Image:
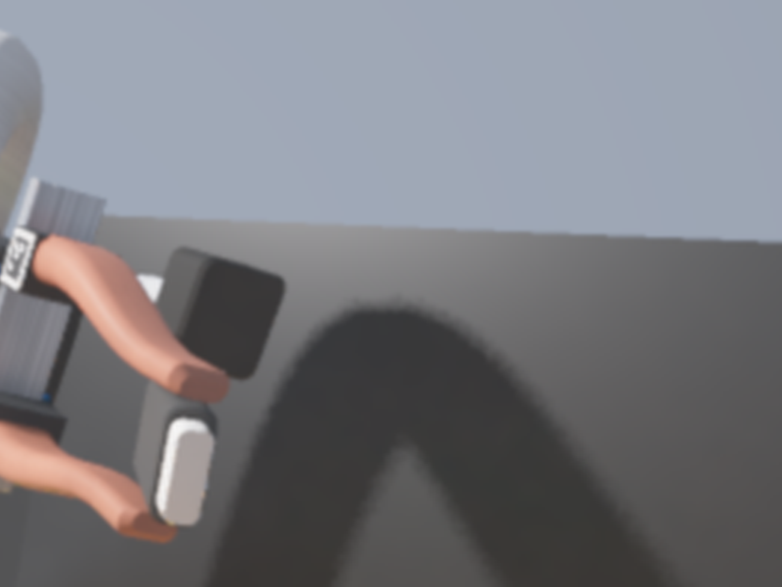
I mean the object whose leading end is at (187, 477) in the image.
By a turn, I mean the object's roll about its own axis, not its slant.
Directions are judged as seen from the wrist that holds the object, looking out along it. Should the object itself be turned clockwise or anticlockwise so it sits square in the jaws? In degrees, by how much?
anticlockwise, 9°
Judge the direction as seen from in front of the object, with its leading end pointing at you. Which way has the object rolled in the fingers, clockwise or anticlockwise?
anticlockwise
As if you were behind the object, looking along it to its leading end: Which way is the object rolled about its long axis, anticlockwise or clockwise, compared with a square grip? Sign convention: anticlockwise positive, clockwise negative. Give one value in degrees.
-9
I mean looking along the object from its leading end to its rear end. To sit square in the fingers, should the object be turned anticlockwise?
no
